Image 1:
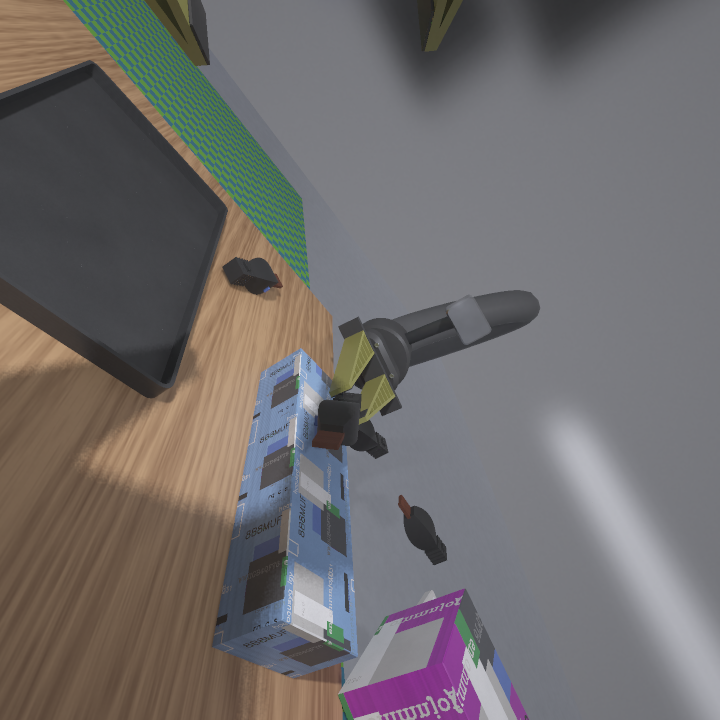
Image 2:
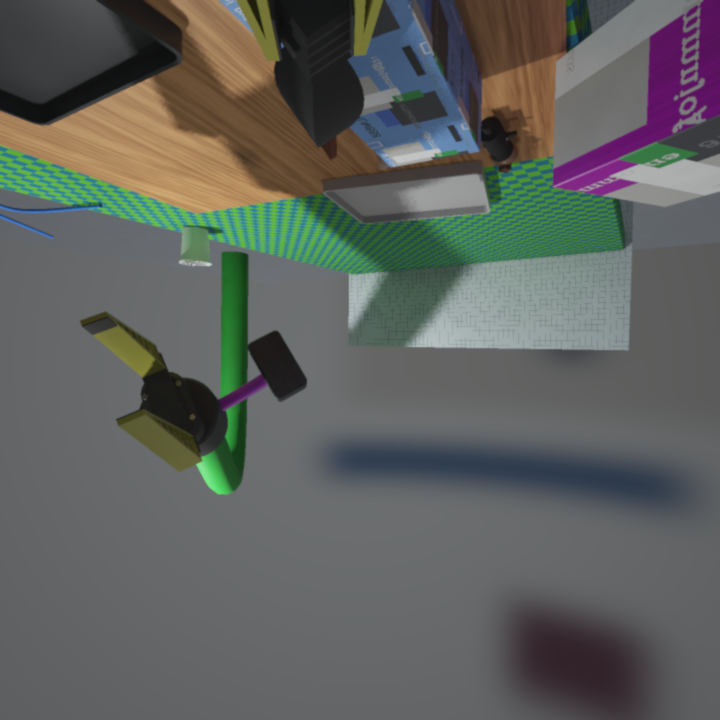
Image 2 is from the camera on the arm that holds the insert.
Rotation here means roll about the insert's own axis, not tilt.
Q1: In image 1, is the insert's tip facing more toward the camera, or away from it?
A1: toward
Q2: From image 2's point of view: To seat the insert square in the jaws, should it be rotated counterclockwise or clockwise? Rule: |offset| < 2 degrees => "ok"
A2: clockwise
